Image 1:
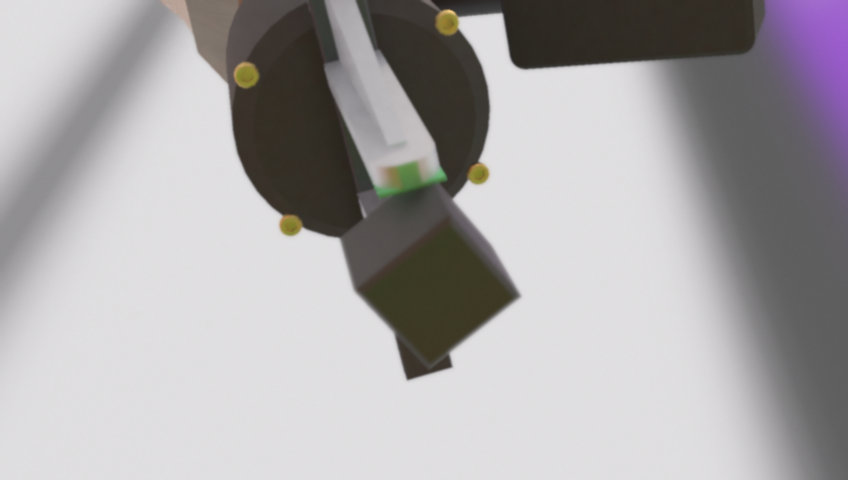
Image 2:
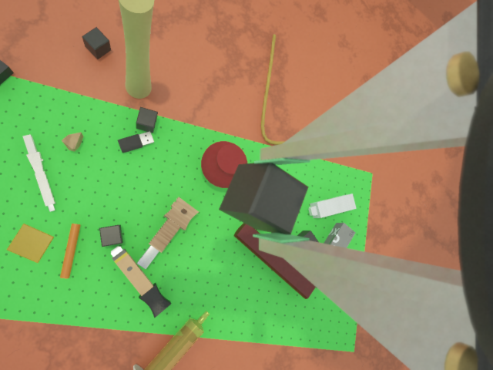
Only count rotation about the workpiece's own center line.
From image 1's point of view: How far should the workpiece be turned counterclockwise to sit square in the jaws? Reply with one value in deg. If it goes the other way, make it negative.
-26
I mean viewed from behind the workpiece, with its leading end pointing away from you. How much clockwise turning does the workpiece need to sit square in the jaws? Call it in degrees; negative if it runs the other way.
-26
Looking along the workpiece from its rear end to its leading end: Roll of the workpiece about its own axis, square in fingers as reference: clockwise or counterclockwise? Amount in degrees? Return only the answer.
clockwise, 26°
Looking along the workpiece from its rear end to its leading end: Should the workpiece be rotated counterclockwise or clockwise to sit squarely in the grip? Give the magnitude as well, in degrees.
counterclockwise, 26°
